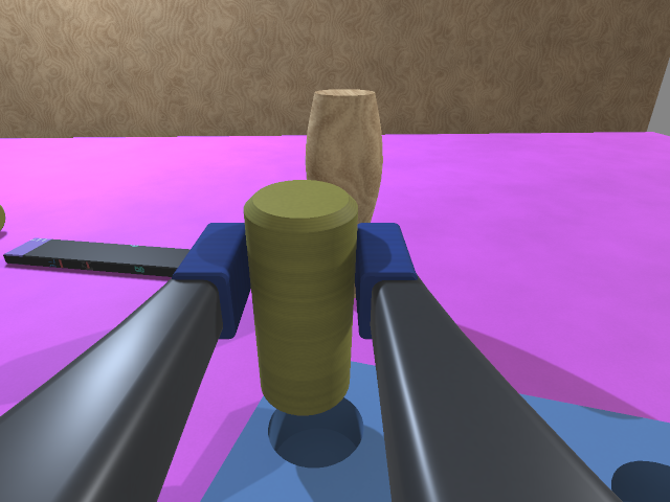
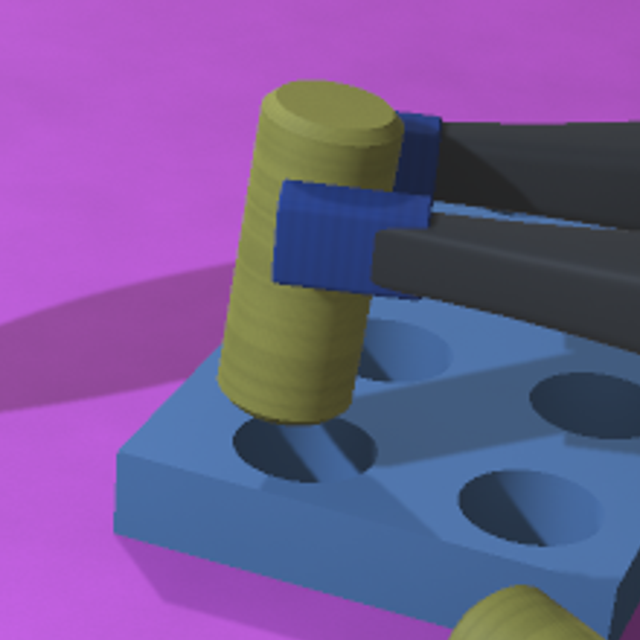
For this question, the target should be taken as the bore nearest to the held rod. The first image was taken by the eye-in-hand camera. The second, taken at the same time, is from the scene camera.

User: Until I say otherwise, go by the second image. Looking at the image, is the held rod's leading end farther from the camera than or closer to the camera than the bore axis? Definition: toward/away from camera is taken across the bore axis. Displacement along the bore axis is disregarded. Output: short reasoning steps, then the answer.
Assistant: The second image: tip at (283, 398), bore at (305, 446)
The first image: tip at (305, 384), bore at (316, 425)
Let g be the gap along the axis, d the offset away from the second image's camera, and s the offset to the right in the second image
s ≈ -4.7 mm
In the second image it looks 7.8 mm out along the axis: 0.87 g + 0.49 d = 7.8
In the first image it looks -2.5 mm across the axis (right is positive): 1.0 d - 0.01 s = -2.5
Solving: g = 10.4 mm, d = -2.5 mm
So: closer
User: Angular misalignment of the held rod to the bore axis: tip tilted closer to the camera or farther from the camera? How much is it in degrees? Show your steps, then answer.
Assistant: If it were straight, the held rod would be seen about 62° from end-on
It's seen about 63° from end-on
Its rear end leans 63 - 62 = 1° farther from the camera, so its tip points closer to the camera
So: 1° closer
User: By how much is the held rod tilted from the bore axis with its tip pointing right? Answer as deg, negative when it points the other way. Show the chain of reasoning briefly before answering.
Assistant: Tip at (283, 398)
50 mm back along its center line: (330, 129)
If it were straight, that would be at (307, 127)
The difference has a component of 23.6 px right
At about 6.15 px/mm, that's 23.6 / 6.15 = 3.8 mm
Its rear end leans asin(3.8 / 50) = 4° that way, so its tip points left
So: -4
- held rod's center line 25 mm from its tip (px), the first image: (303, 310)
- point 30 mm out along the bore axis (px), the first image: (313, 335)
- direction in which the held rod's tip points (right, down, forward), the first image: [-0.02, 0.86, 0.51]
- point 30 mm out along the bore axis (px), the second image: (320, 292)
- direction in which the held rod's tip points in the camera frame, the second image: [-0.18, 0.82, 0.55]
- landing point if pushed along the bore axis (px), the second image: (278, 450)
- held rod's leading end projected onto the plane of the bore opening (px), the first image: (306, 412)
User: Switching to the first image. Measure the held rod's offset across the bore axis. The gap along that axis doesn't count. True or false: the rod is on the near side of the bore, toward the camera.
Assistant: False
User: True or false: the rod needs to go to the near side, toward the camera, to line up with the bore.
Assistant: True
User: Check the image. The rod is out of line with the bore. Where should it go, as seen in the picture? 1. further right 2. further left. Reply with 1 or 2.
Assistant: 1
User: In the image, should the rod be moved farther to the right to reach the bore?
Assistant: Yes
